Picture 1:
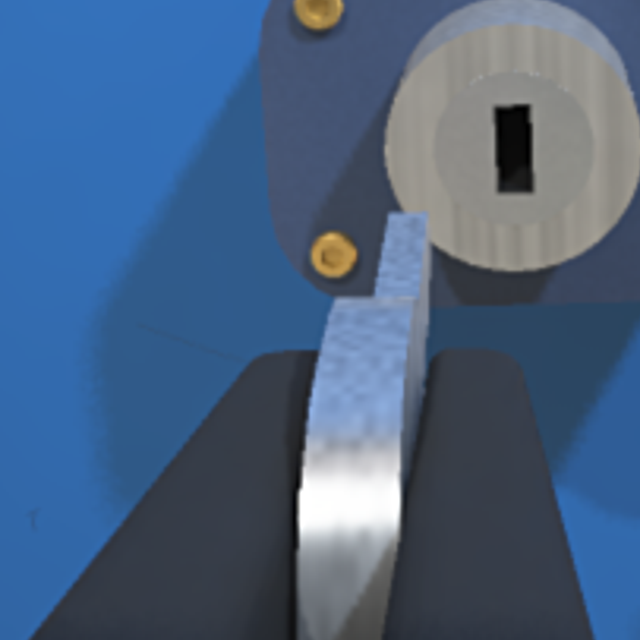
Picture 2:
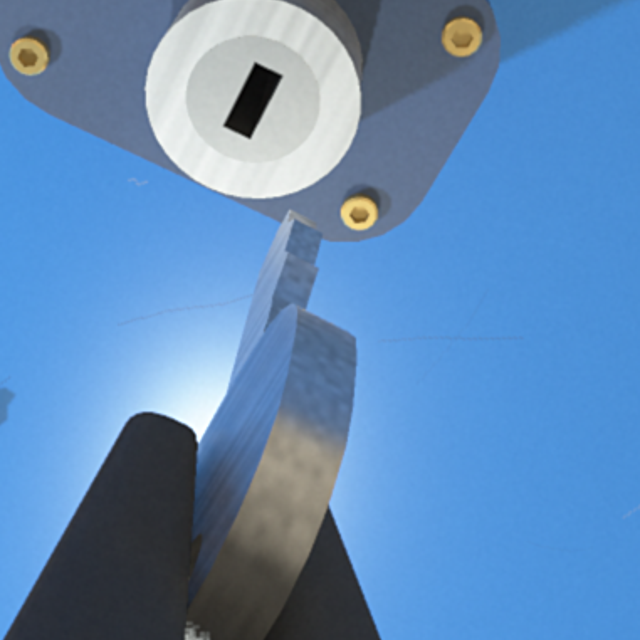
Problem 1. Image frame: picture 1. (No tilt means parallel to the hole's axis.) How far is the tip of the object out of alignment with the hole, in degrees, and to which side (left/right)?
2 degrees, left
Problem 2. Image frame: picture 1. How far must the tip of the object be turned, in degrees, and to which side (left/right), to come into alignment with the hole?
2 degrees, right
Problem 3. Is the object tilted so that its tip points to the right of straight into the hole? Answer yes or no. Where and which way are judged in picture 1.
no
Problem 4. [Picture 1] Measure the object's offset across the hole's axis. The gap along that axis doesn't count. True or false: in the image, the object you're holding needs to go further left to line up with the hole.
False
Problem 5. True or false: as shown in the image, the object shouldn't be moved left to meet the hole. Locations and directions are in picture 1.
True
